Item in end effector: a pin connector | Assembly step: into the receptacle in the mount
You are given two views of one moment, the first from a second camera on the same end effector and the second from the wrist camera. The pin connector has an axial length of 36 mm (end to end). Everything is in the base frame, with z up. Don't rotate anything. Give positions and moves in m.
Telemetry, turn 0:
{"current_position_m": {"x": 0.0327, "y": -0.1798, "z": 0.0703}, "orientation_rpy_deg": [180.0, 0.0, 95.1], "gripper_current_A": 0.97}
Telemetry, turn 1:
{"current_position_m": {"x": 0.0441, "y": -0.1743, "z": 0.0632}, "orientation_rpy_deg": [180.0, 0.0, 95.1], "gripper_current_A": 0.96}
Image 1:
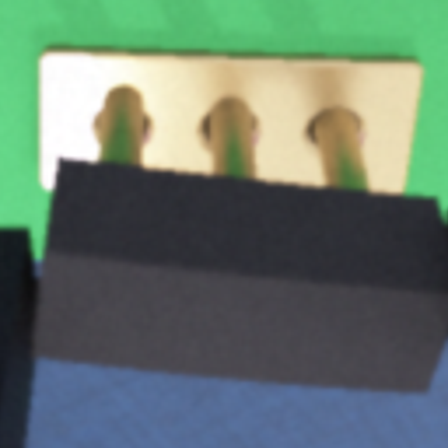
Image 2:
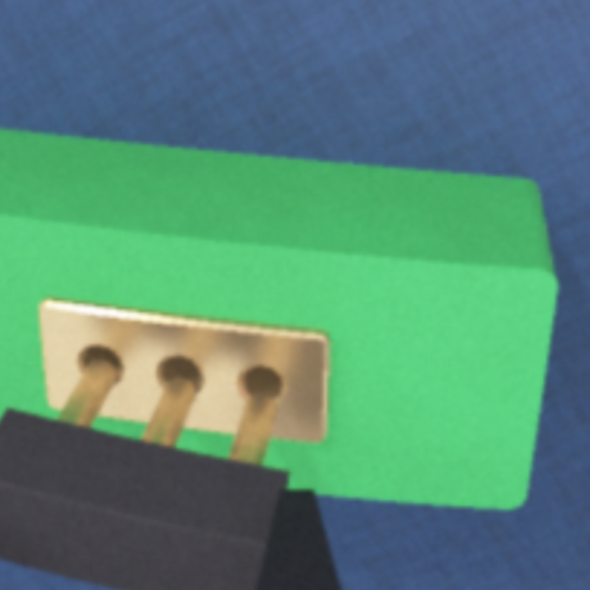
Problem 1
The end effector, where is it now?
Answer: {"x": 0.0441, "y": -0.1743, "z": 0.0632}
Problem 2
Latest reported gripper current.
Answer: 0.96 A
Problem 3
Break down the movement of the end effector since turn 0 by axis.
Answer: {"x": 0.0114, "y": 0.0055, "z": -0.0071}
